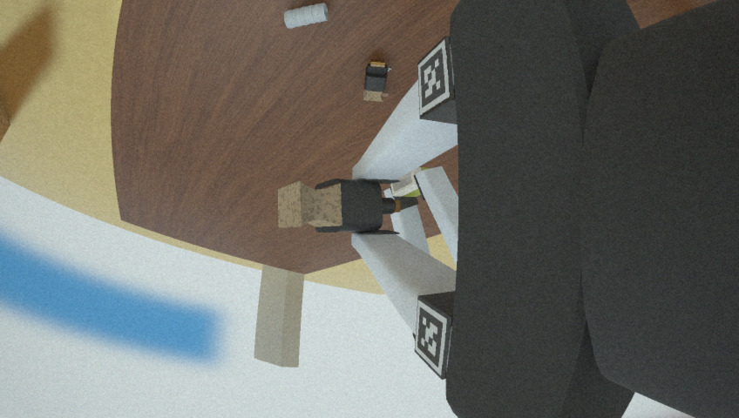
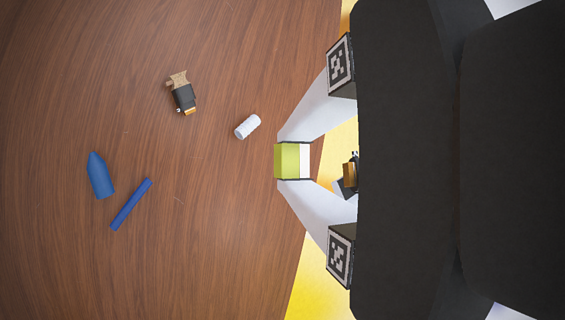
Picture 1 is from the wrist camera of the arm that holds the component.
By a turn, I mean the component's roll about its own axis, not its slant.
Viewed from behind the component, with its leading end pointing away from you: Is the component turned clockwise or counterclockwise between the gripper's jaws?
Counterclockwise

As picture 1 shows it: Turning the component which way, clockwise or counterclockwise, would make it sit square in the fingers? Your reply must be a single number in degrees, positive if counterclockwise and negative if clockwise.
-5.0
